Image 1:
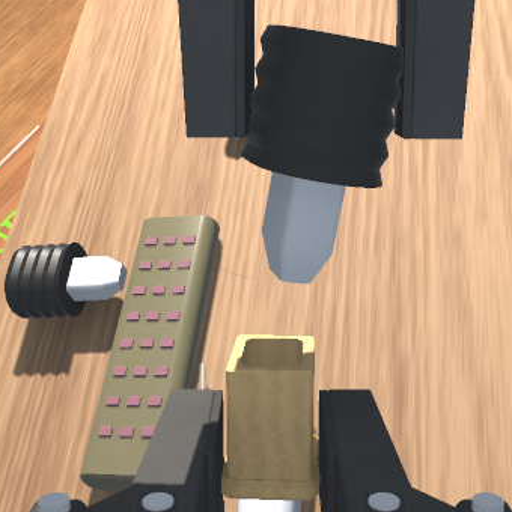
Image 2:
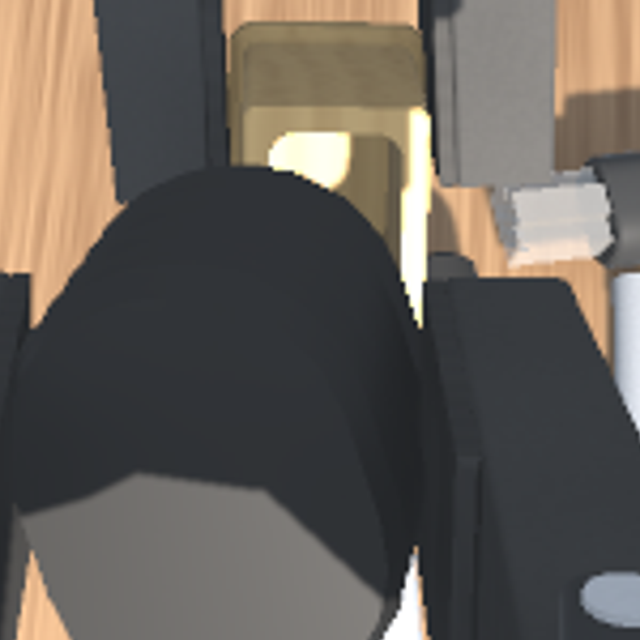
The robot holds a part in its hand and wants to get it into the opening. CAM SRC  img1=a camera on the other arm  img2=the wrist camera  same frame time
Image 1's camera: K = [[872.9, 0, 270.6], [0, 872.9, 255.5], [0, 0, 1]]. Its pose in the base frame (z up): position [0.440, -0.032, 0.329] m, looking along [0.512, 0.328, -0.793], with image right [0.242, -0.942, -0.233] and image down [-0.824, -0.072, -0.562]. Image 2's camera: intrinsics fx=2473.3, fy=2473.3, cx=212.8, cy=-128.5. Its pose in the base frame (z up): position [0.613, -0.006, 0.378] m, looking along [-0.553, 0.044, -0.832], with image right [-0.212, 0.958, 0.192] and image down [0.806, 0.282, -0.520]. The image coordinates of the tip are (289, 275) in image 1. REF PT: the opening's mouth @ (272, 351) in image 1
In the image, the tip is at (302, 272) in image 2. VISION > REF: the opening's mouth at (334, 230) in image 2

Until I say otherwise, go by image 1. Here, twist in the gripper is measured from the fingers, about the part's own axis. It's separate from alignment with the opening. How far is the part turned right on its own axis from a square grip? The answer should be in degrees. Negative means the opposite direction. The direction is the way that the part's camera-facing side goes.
19
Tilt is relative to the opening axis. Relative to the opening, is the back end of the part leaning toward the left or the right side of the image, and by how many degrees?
Toward the right side, 10 degrees
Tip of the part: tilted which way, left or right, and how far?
10° to the left
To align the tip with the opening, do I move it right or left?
left
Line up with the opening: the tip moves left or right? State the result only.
left
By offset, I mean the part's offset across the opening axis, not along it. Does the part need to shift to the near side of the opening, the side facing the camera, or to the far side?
far
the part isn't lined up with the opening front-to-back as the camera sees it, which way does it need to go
back, away from the camera
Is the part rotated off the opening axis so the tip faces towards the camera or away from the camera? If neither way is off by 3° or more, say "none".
none
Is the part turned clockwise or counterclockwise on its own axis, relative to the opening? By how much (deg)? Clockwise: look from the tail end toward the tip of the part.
counterclockwise, 19°
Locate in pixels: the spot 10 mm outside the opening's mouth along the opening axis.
(272, 303)
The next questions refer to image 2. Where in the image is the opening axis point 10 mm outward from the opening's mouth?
(339, 268)
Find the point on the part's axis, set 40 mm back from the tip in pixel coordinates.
(211, 471)
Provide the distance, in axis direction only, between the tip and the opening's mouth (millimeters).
16.2 mm
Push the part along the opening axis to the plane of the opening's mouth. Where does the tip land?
(297, 209)
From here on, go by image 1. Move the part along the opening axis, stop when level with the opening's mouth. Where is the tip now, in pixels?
(288, 355)
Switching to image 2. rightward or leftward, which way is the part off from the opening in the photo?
leftward
